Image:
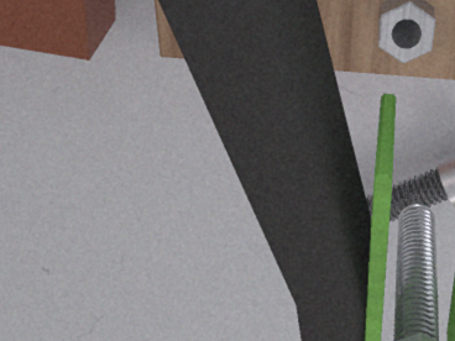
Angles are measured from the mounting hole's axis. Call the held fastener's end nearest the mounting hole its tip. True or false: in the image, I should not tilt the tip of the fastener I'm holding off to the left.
False

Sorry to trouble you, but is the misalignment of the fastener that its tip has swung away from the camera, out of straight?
Yes
